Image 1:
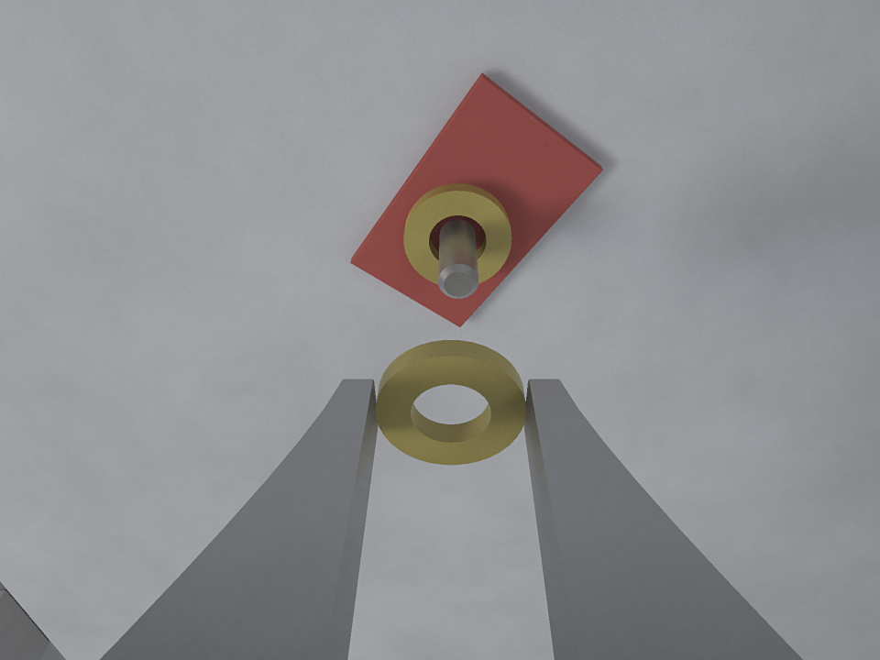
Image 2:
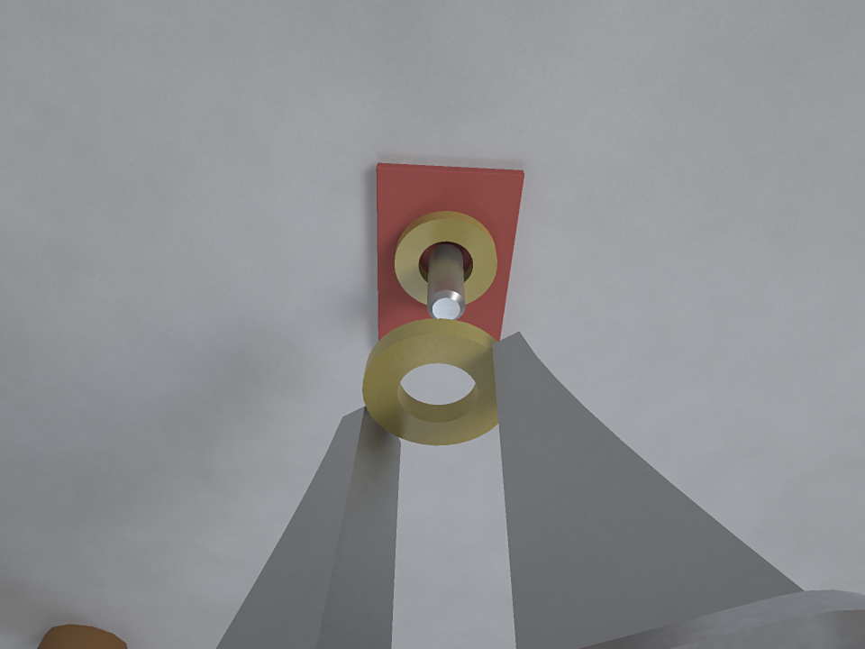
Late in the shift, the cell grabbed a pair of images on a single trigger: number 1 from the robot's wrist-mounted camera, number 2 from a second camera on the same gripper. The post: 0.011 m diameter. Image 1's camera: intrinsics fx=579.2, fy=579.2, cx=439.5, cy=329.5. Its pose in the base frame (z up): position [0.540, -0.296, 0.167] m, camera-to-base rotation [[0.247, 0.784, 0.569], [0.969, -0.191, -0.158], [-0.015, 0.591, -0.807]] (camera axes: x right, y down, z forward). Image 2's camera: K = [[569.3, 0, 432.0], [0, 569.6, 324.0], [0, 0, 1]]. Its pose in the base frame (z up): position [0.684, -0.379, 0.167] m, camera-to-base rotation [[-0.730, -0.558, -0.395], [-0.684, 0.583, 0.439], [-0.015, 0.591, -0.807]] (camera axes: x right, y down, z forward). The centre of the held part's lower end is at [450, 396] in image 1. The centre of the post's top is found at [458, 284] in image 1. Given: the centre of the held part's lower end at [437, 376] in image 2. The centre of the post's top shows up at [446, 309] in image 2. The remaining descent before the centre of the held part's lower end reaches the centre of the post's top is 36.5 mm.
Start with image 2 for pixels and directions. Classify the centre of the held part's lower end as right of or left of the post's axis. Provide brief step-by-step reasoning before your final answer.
Leading end at [437, 376], post at [446, 309]
Gap along the axis ≈ 36.5 mm
Pushed straight on, it lands at [438, 288]
Its miss has a component of 7.3 px left
Scale that way ≈ 3.58 px/mm
Offset = 7.3 / 3.58 = 2.0 mm
Answer: left
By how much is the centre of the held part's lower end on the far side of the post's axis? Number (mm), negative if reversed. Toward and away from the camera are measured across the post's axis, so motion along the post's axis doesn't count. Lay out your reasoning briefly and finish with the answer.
Image 2: leading end at [437, 376], post at [446, 309]
Image 1: leading end at [450, 396], post at [458, 284]
Let g be the gap along the axis, d the offset away from image 2's camera, and s the offset to the right in image 2
s ≈ -2.0 mm
In image 2 it looks 15.0 mm out along the axis: 0.57 g + 0.82 d + 0.01 s = 15.0
In image 1 it looks 25.1 mm out along the axis: 0.53 g - 0.7 d - 0.48 s = 25.1
Solving: g = 36.4 mm, d = -7.0 mm
Answer: -7.0
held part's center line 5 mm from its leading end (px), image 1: [450, 412]
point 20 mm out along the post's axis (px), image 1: [459, 328]
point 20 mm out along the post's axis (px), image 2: [446, 354]
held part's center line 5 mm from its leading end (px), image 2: [437, 392]
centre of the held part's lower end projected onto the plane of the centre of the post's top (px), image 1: [450, 306]
